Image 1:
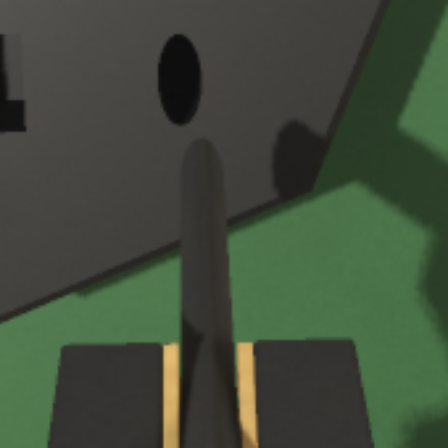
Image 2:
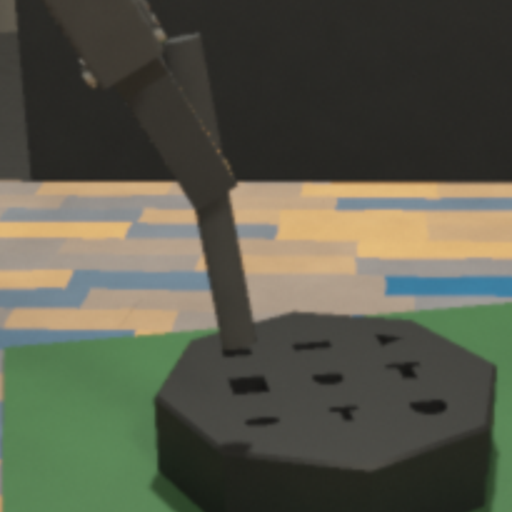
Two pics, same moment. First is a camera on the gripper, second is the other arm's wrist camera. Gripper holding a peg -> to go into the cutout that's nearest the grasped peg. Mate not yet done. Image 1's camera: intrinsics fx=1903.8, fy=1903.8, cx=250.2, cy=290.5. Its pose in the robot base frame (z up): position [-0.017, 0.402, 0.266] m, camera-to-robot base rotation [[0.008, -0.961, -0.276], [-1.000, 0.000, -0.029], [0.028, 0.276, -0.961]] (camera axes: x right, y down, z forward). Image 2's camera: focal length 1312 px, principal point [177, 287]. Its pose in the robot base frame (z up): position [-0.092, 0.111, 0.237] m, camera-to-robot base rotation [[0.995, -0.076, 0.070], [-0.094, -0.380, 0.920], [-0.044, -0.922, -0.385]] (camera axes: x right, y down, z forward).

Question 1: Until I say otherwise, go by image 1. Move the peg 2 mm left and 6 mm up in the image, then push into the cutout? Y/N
No. Swing the peg's tail end 8 deg up in the image, pivoting on its tip. Then make that move, and guide it straight in.
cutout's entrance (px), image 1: [179, 80]
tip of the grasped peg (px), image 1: [202, 184]
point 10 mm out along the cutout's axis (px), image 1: [178, 98]
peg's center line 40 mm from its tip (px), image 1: [208, 390]
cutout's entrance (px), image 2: [262, 421]
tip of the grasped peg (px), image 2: [239, 344]
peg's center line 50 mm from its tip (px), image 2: [202, 153]
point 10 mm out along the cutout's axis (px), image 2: [261, 386]
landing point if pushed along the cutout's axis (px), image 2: [242, 427]
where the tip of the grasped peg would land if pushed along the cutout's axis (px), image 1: [201, 133]
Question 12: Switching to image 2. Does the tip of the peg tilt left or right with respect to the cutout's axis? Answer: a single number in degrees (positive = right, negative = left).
8
